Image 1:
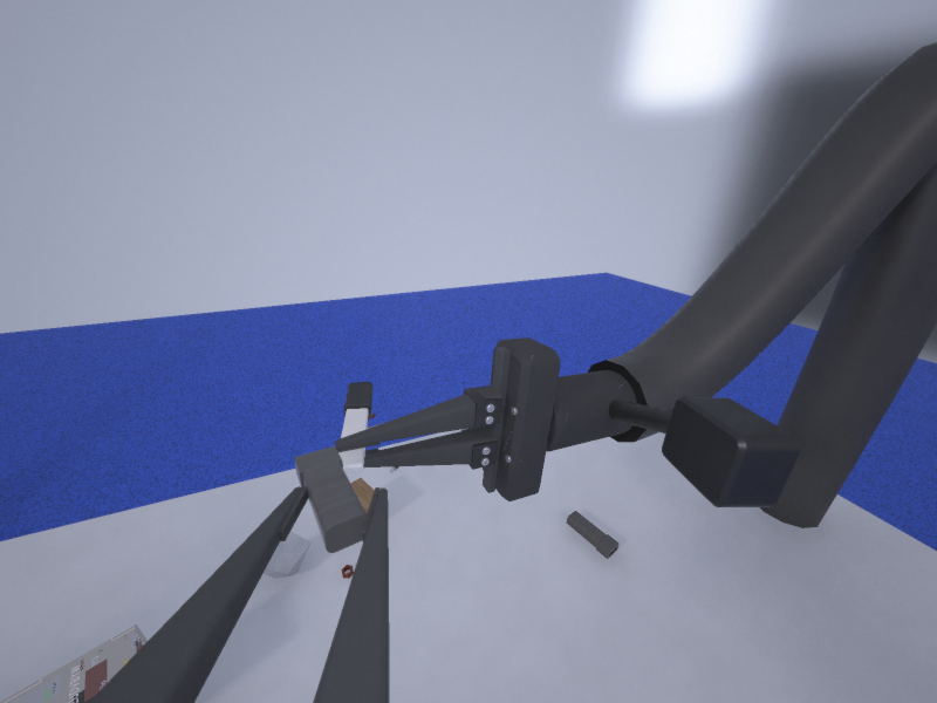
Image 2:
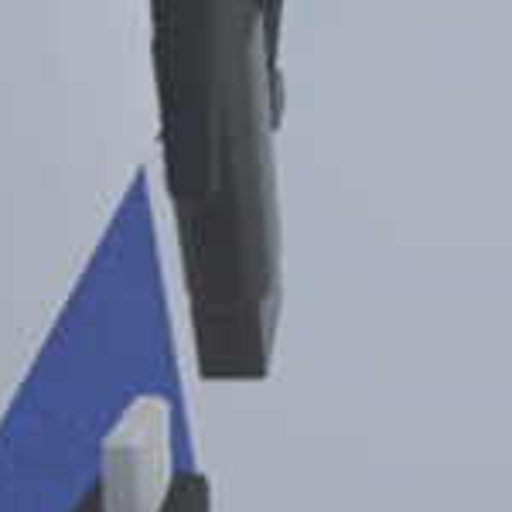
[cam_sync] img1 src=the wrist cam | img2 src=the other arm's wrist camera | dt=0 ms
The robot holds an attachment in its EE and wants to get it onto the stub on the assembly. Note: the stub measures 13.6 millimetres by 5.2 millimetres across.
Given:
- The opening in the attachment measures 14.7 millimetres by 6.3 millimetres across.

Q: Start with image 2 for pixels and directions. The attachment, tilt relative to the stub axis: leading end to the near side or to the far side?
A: Far side
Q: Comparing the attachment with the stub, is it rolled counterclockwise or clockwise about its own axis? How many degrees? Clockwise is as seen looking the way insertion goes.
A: Counterclockwise, 1 degree
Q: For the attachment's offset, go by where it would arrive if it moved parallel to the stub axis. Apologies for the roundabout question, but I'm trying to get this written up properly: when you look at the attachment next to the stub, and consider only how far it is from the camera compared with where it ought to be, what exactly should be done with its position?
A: Move it closer to the camera
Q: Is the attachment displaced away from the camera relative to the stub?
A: Yes
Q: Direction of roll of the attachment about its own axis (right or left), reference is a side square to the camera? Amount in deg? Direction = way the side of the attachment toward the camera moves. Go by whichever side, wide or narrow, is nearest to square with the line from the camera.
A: Left, 14 degrees
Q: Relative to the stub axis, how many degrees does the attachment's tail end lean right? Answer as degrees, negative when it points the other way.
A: -5
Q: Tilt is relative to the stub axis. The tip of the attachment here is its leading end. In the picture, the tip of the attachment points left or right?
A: right
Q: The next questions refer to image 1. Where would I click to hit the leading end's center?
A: [316, 459]
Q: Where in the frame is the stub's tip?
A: [349, 470]
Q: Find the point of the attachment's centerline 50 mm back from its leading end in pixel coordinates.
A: [347, 533]
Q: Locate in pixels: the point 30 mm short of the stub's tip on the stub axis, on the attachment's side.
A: [342, 515]
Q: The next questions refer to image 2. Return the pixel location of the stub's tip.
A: [136, 413]
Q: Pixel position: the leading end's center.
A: [243, 337]
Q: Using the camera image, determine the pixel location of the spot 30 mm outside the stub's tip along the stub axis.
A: [127, 193]
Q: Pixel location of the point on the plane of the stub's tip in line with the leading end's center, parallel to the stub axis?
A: [244, 372]
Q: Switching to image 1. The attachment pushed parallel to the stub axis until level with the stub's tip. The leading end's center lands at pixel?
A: [318, 452]
